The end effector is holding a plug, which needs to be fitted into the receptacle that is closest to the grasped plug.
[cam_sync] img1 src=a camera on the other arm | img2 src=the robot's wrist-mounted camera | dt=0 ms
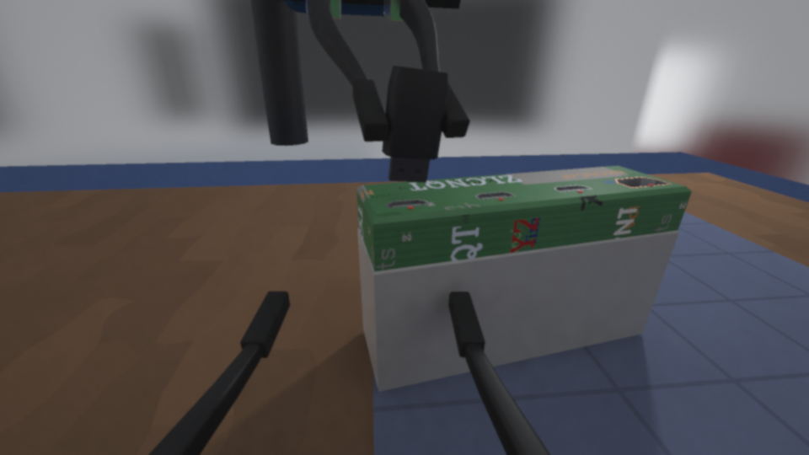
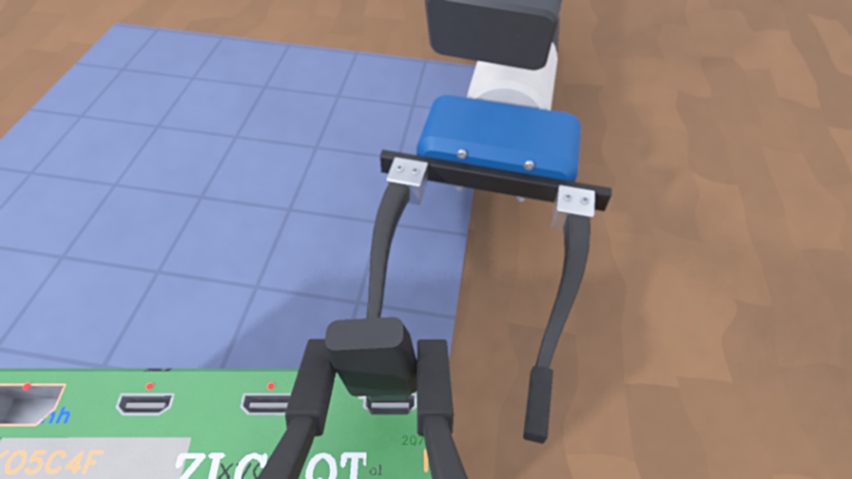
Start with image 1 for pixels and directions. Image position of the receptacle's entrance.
(406, 203)
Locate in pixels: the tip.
(406, 180)
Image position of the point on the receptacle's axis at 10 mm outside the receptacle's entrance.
(406, 177)
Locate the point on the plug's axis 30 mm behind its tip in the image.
(417, 93)
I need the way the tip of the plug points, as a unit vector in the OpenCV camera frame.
[-0.12, 0.92, 0.38]
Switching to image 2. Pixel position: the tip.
(389, 393)
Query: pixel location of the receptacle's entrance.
(390, 404)
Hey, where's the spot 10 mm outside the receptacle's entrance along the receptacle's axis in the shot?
(388, 391)
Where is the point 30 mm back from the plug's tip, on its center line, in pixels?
(370, 347)
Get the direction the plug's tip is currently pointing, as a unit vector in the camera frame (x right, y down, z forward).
[0.09, 0.60, 0.80]
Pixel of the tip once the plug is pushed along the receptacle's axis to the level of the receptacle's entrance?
(390, 404)
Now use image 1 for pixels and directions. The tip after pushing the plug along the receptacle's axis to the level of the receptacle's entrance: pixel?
(406, 203)
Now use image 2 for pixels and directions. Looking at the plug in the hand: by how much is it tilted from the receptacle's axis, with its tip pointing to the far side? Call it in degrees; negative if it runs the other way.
-1
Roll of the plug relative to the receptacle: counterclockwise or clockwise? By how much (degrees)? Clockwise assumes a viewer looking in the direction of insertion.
0°
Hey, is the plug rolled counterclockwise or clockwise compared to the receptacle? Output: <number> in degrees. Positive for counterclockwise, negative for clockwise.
0
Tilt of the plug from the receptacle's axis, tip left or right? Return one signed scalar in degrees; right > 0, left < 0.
7
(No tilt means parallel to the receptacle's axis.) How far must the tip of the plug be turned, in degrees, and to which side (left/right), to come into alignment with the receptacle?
7 degrees, left
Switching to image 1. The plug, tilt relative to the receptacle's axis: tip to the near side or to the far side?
Near side
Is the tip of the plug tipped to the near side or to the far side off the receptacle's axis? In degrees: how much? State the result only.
Near side, 2°
